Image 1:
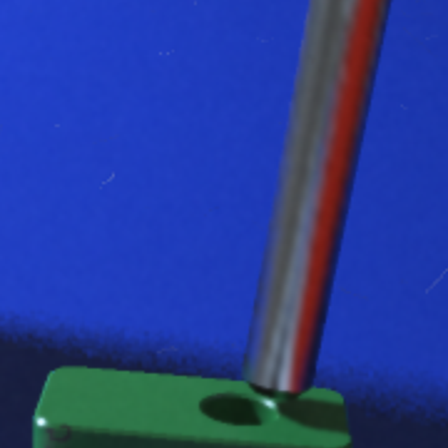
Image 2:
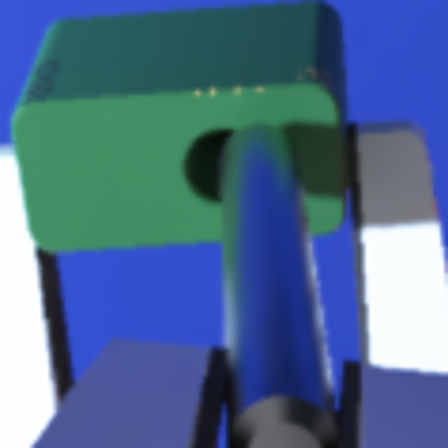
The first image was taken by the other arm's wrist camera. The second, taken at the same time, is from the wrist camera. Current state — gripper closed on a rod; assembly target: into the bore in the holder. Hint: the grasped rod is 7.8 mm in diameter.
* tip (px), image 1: (274, 392)
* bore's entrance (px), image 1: (239, 408)
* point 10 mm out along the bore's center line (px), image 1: (248, 319)
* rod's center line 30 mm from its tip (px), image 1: (330, 101)
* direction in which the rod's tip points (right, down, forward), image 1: [-0.16, 0.91, 0.37]
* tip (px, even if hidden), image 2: (259, 158)
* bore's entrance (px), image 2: (226, 168)
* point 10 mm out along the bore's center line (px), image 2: (219, 210)
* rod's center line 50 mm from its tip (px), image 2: (274, 341)
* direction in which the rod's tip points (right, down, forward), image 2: [-0.03, -0.41, 0.91]
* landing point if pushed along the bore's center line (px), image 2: (260, 152)
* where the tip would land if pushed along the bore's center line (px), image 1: (272, 406)
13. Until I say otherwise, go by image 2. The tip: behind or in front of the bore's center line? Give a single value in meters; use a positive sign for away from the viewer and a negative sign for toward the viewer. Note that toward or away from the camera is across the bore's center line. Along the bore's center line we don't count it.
-0.0022
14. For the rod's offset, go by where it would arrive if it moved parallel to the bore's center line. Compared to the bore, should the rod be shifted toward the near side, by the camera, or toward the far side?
Toward the far side, 2.2 mm.
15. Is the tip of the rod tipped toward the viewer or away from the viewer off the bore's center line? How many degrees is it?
away, 8°
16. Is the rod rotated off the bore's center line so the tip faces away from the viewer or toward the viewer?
away
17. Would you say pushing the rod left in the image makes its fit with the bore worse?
No
